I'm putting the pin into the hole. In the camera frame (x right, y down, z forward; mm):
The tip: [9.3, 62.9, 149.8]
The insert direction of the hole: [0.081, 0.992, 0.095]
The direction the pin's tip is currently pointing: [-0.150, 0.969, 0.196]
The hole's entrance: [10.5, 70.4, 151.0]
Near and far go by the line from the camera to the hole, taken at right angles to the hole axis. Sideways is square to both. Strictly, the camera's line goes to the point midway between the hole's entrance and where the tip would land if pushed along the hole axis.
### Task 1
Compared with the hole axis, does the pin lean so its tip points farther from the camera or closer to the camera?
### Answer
Farther
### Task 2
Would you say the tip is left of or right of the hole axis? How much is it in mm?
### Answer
Left, 1 mm
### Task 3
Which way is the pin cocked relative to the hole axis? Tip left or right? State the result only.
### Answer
Left
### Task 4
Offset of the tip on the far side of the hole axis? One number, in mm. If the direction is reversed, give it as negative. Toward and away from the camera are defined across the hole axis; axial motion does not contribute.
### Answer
-1
